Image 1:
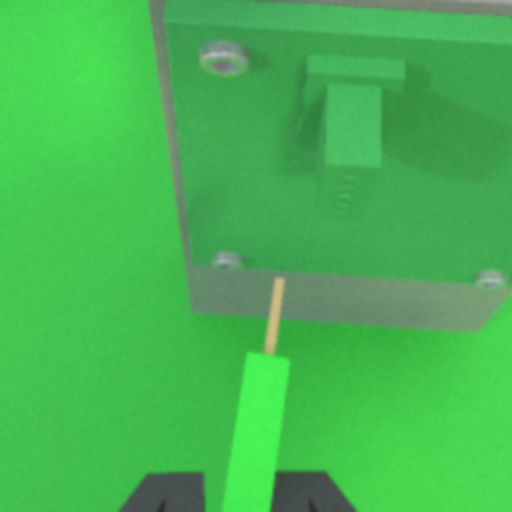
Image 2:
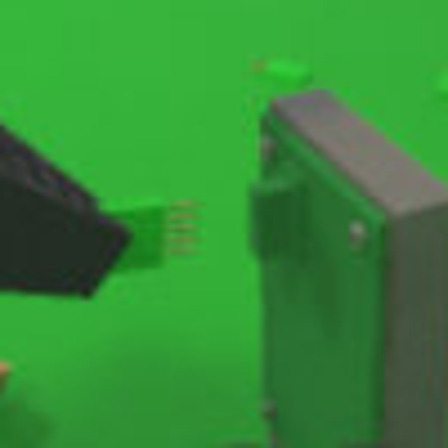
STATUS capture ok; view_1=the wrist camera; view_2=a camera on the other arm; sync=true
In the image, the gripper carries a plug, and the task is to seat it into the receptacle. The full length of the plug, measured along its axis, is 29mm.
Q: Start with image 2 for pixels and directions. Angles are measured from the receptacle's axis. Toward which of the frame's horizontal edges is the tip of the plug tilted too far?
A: Toward the bottom edge
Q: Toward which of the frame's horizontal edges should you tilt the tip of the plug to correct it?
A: Toward the top edge
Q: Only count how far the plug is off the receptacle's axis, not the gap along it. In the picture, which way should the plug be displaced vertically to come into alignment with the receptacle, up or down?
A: Down
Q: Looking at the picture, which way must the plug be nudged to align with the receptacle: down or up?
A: Down
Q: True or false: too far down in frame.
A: False
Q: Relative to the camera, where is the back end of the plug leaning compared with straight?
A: Away from the camera
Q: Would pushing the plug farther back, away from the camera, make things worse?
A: Yes
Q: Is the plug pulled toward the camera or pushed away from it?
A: pushed
